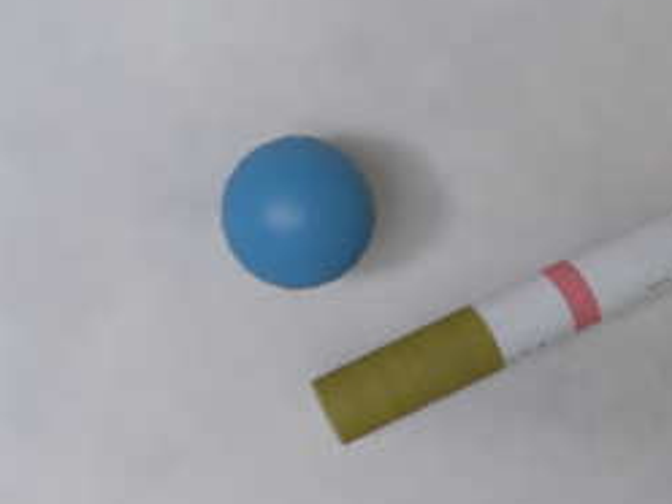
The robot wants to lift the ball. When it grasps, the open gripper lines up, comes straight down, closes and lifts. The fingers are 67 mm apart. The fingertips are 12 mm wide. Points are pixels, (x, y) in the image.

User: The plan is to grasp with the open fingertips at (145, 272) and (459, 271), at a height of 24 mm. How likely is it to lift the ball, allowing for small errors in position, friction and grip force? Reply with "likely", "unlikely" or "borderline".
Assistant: borderline
